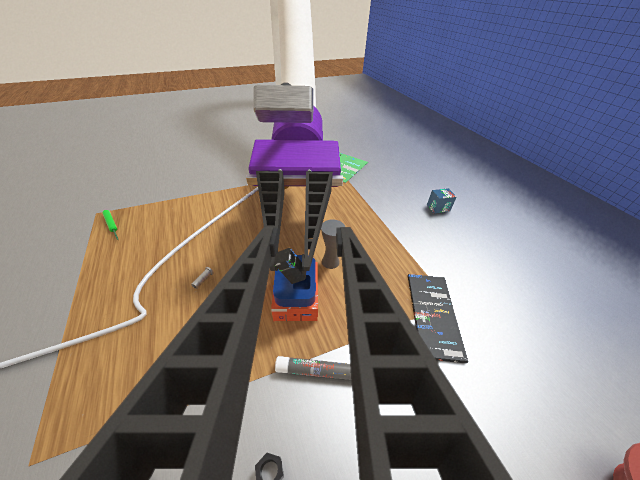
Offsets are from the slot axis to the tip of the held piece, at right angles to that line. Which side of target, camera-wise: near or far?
Near.
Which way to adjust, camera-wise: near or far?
Far.
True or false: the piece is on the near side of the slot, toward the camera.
True
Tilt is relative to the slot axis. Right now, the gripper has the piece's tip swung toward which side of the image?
Right
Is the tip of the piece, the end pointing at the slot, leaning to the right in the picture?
Yes
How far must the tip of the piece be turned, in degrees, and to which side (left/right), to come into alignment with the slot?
28 degrees, left
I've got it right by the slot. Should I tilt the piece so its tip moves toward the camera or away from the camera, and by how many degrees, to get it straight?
Tip away from the camera, 12°
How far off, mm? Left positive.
2.4 mm
